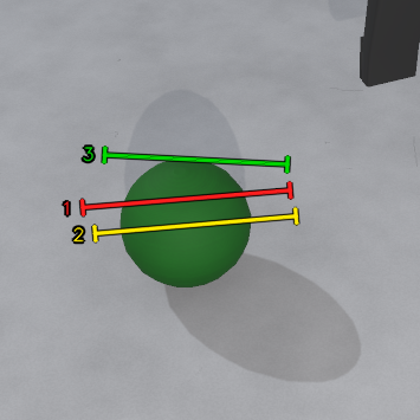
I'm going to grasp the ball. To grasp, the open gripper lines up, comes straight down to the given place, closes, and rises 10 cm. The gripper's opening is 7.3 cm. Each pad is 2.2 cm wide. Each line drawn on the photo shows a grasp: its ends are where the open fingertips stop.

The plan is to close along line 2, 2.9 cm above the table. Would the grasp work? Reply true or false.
true
